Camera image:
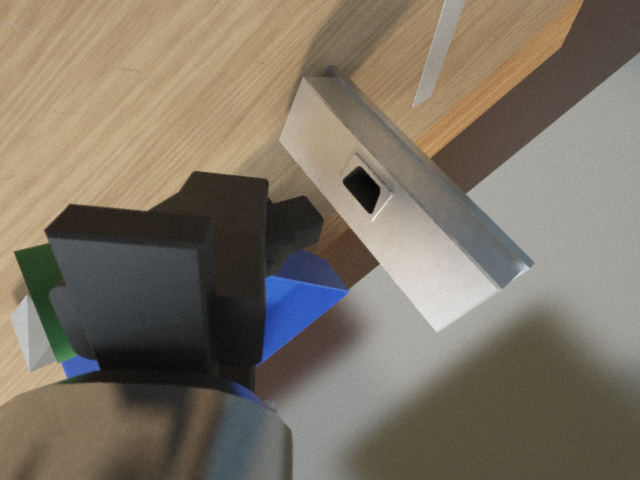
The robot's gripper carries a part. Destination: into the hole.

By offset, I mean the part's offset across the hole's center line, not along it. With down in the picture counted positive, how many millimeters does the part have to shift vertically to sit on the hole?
-4.8 mm

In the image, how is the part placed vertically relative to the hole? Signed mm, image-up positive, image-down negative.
-4.8 mm

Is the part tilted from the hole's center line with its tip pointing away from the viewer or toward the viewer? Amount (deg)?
0°
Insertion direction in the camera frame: [0.72, -0.28, 0.64]

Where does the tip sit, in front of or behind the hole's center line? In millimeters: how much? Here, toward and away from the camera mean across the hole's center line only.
9.0 mm behind

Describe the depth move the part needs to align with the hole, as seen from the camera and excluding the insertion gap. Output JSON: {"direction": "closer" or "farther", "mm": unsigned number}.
{"direction": "closer", "mm": 9.0}
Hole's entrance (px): (362, 187)

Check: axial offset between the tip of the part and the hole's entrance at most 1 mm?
No
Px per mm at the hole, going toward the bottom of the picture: 2.3
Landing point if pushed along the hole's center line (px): (351, 202)
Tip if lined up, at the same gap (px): (319, 200)
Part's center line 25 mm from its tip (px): (257, 233)
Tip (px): (309, 216)
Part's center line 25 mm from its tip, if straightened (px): (257, 233)
